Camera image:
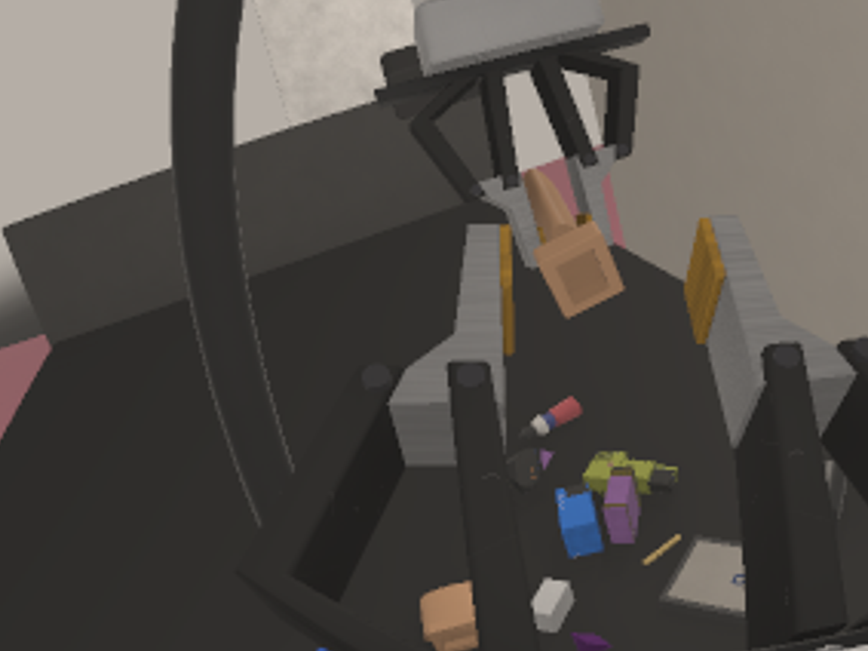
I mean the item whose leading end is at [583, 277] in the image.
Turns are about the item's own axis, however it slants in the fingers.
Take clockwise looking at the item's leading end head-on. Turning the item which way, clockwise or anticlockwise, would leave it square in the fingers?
clockwise
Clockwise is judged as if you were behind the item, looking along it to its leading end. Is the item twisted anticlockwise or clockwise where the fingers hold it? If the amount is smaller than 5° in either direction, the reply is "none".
clockwise
